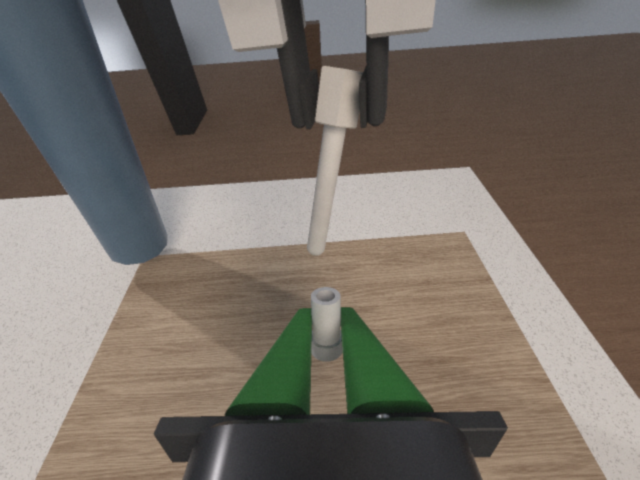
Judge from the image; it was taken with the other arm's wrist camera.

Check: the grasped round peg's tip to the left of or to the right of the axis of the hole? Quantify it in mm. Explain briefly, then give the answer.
Tip at (314, 254), hole at (325, 295)
Gap along the axis ≈ 23.9 mm
Pushed straight in, it lands at (316, 296)
Its miss has a component of 9.0 px to the left
Scale that way ≈ 2.03 px/mm
Offset = 9.0 / 2.03 = 4.4 mm
=> 4.4 mm left
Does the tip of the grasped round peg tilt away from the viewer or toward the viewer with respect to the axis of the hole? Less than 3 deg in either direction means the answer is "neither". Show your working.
If it were straight, the grasped round peg would be seen about 62° from end-on
It's seen about 57° from end-on
Its tail end leans 62 - 57 = 5° toward the viewer, so its tip points away from the viewer
=> Away
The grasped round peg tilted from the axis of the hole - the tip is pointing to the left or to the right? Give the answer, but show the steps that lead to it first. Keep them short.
Tip at (314, 254)
50 mm back along its center line: (332, 141)
If it were straight, that would be at (310, 138)
The difference has a component of 22.3 px to the right
At about 2.67 px/mm, that's 22.3 / 2.67 = 8.4 mm
Its tail end leans asin(8.4 / 50) = 10° that way, so its tip points to the left
=> Left
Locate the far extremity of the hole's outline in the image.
(325, 290)
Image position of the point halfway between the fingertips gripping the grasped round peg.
(339, 118)
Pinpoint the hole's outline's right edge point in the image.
(335, 295)
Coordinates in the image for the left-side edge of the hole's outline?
(316, 296)
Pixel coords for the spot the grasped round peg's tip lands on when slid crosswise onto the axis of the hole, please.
(324, 252)
